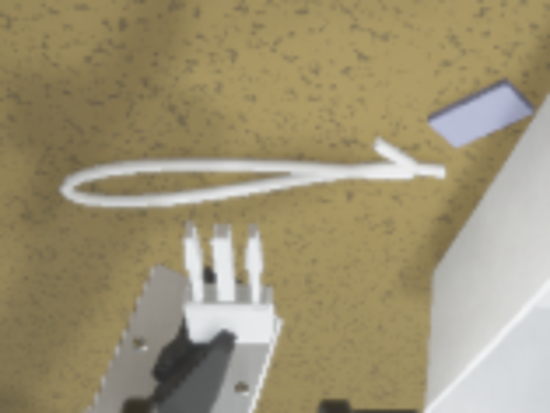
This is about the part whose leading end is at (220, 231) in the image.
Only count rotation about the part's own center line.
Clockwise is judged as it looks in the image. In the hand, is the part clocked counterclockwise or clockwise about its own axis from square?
Counterclockwise
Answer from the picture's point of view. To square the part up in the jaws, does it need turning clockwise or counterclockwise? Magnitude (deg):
Clockwise, 13°
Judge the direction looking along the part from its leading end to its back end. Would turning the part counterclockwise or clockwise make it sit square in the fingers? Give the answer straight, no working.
Clockwise
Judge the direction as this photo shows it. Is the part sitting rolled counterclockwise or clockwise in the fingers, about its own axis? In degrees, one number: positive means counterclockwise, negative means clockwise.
13
